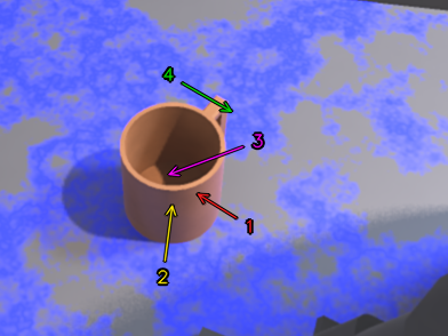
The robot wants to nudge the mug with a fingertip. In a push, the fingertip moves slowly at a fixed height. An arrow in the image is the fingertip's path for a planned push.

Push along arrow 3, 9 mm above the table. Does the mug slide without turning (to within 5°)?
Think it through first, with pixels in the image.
The push goes from (243, 146) to (169, 174).
In the image, it goes mostly left.
The center of mass is at (176, 173). Projected to the push's height, it's at (176, 191).
The push's line passes above the center of mass.
Pushing left, above the center of mass, turns it counterclockwise.
Answer: No
